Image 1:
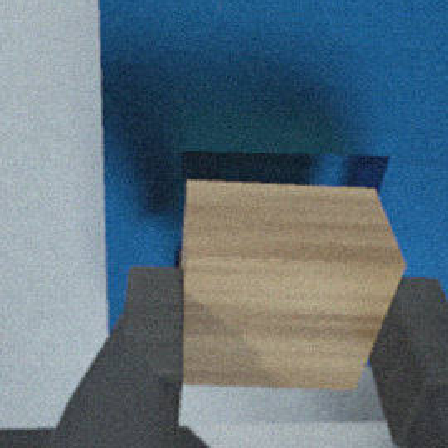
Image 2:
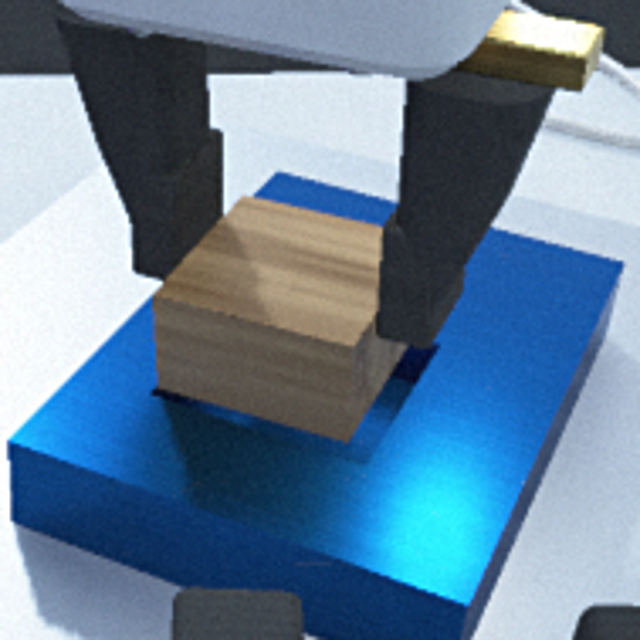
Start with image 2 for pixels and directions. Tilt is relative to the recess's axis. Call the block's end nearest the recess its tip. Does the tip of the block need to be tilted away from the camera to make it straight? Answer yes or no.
no

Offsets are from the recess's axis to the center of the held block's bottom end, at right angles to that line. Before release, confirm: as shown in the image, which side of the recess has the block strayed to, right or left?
Left

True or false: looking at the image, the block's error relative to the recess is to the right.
False

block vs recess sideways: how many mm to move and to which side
1.8 mm, right

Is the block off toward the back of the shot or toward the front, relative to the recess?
Toward the front

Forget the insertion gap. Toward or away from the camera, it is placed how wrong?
Too much toward the camera

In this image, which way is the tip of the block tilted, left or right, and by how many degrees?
Right, 4 degrees

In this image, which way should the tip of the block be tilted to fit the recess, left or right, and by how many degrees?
Left, 4 degrees

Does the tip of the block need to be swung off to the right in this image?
No.
